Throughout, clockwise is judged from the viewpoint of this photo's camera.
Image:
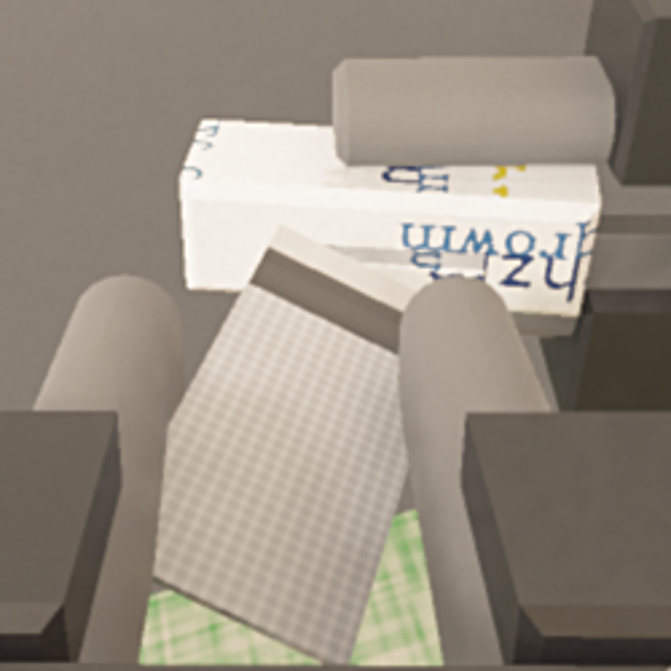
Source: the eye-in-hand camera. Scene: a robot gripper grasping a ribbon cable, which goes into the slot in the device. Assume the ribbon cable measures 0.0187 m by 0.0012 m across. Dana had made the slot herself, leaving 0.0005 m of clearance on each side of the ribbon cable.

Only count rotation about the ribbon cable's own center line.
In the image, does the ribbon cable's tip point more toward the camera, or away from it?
away

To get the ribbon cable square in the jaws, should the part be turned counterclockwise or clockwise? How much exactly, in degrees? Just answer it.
counterclockwise, 21°
